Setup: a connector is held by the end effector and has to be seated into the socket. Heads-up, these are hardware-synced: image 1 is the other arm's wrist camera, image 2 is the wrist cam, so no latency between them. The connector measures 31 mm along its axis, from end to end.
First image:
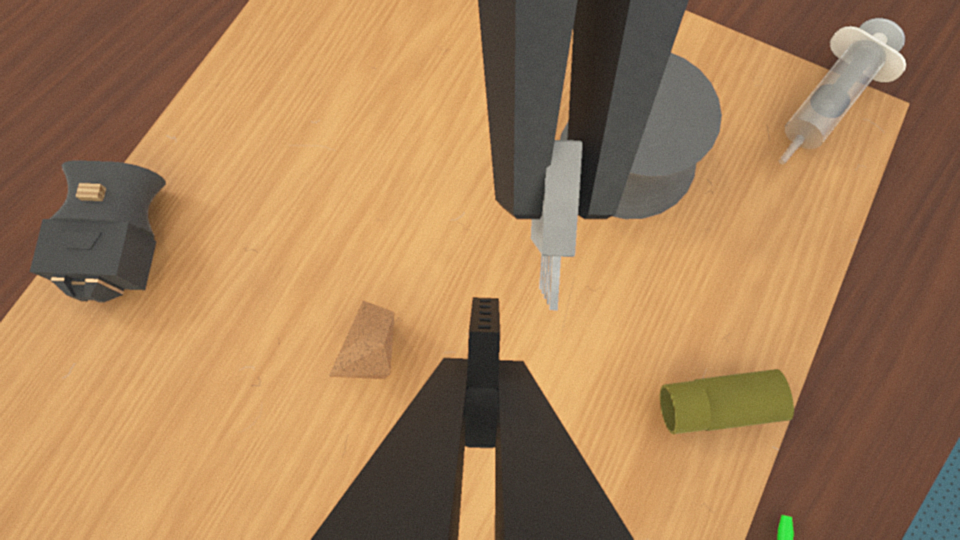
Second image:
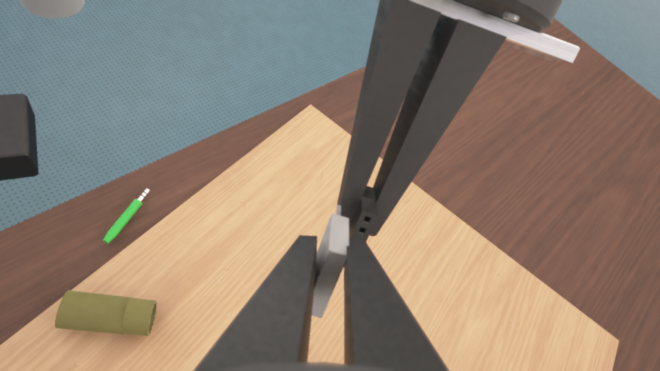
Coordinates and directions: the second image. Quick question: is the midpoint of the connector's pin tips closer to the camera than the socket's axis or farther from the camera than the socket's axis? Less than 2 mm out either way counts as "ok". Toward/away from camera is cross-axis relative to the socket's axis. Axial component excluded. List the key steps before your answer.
The second image: leading end at [329, 229], socket at [357, 241]
The first image: leading end at [547, 298], socket at [485, 313]
Let g be the gap along the axis, d the offset away from the second image's camera, and s the offset to the right in the second image
s ≈ -10.6 mm
In the second image it looks -5.0 mm out along the axis: 0.53 g + 0.84 d + 0.05 s = -5.0
In the first image it looks 3.5 mm out along the axis: 0.96 g + 0.26 d - 0.09 s = 3.5
Solving: g = 4.9 mm, d = -8.4 mm
So: Closer

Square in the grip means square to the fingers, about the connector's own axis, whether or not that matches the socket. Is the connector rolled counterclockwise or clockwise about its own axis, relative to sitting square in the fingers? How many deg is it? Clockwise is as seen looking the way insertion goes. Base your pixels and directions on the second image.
Clockwise, 16 degrees

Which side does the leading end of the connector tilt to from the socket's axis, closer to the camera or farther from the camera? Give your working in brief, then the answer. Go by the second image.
If it were straight, the connector would be seen about 31° from end-on
It's seen about 33° from end-on
Its back end leans 33 - 31 = 2° farther from the camera, so its leading end points closer to the camera
So: Closer

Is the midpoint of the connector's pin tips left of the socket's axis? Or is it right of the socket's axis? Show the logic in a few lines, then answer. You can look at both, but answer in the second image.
Leading end at [329, 229], socket at [357, 241]
Gap along the axis ≈ 4.9 mm
Pushed straight in, it lands at [330, 222]
Its miss has a component of 27.6 px left
Scale that way ≈ 2.61 px/mm
Offset = 27.6 / 2.61 = 10.6 mm
So: Left

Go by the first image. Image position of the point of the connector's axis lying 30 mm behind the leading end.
[556, 150]

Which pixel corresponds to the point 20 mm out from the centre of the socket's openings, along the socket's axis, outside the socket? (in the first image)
[488, 220]

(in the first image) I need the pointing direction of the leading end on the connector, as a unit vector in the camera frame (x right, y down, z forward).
[-0.04, 0.99, 0.16]

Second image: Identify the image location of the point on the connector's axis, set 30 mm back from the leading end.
[325, 283]

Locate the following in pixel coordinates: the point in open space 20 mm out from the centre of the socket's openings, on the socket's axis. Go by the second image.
[359, 272]

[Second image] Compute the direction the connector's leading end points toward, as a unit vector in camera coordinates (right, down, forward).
[0.04, -0.46, 0.89]

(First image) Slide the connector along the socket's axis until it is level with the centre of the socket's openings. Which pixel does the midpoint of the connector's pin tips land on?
[546, 321]

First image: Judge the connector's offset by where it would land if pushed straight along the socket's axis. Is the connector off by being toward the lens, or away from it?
Toward the lens, 3.7 mm.
